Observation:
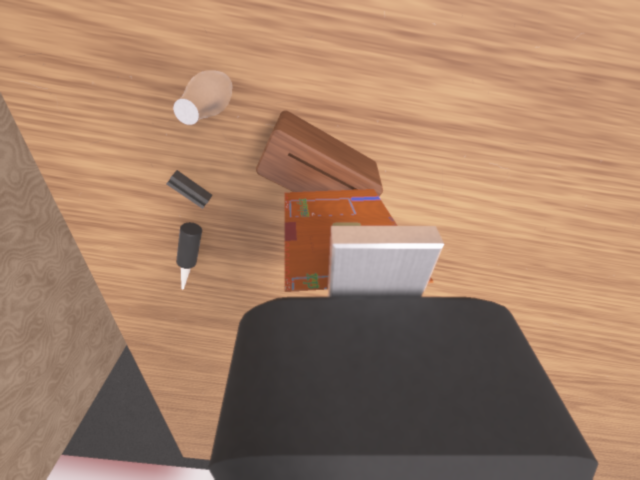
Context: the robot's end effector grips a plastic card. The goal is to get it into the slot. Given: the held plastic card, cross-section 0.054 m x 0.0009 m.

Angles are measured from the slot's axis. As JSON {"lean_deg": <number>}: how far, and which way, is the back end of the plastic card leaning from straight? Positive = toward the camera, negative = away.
{"lean_deg": 7}
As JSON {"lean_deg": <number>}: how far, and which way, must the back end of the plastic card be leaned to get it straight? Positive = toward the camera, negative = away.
{"lean_deg": -7}
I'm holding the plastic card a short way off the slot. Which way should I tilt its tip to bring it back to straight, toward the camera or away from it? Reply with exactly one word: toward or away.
toward
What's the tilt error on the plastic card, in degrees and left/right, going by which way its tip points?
8° left
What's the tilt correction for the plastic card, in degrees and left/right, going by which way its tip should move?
8° right
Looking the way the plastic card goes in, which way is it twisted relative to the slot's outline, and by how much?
Counterclockwise, 29°
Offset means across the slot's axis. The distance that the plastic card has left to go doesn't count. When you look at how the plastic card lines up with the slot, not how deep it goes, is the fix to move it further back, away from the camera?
No
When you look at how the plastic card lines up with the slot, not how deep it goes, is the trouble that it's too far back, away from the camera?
Yes
